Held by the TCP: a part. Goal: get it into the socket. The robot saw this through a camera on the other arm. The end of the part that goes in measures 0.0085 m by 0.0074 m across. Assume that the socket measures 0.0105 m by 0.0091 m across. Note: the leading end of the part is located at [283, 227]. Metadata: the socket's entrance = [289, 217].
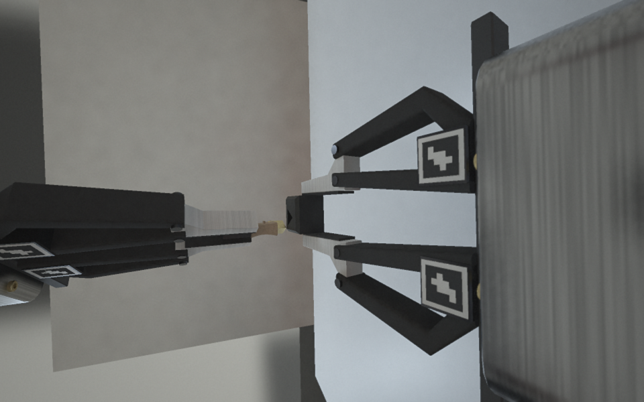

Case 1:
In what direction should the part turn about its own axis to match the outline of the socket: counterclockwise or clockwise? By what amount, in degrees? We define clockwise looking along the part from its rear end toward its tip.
Unclear from this view: probably between 17.0° clockwise and 18.0° counterclockwise. I'd look again from closer, or from another side.

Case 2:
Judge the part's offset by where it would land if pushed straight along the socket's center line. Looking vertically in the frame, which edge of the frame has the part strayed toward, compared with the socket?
The bottom edge

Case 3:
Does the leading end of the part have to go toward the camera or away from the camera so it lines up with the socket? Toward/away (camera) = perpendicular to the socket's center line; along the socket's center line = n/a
Toward

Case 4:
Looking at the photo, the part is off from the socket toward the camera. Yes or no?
No

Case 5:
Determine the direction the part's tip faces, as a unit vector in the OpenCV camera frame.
[0.90, -0.02, 0.44]

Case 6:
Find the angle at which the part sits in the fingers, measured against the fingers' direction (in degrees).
0.0°

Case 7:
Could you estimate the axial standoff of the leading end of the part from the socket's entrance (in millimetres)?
1 mm

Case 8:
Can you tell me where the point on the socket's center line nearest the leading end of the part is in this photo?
[287, 217]

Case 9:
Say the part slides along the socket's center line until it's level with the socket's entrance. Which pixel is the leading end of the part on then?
[285, 227]
